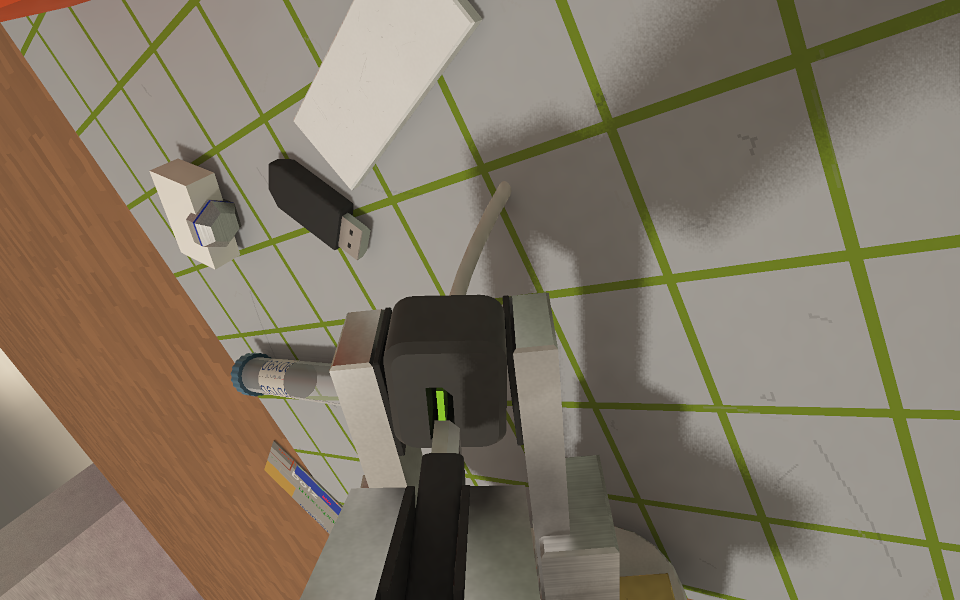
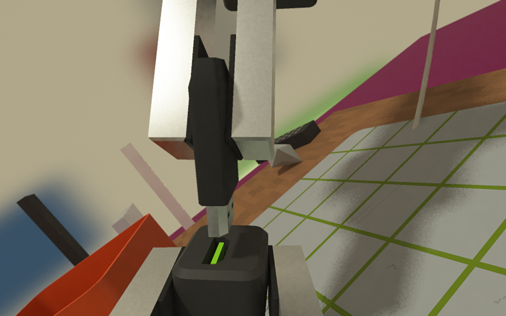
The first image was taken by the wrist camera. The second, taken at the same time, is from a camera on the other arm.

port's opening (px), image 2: x=217, y=249
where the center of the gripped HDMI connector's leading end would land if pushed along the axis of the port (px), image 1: x=450, y=415
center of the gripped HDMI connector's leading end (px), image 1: x=449, y=444
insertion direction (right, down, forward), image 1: [-0.01, -0.59, 0.81]
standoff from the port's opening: 7.4 mm
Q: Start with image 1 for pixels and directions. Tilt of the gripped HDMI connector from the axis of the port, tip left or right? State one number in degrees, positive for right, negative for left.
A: +1
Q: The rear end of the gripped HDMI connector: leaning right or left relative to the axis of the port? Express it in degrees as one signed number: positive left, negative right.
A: +1
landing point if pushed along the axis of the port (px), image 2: x=224, y=250
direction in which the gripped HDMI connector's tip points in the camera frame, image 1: [0.01, -0.61, 0.79]
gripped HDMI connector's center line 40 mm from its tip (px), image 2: x=211, y=67
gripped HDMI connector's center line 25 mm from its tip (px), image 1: x=439, y=572
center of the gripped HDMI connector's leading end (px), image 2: x=223, y=225
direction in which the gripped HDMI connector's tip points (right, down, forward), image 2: [0.04, 0.97, 0.25]
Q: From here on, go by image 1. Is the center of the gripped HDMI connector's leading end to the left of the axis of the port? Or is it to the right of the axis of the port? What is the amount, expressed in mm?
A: right, 1.9 mm
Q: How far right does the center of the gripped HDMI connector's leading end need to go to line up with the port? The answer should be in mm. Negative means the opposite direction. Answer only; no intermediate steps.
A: -1.9
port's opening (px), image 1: x=441, y=414
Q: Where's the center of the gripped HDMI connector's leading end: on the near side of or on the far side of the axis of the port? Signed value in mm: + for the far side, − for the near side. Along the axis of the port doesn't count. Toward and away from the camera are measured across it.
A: +0.2
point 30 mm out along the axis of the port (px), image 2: x=212, y=140
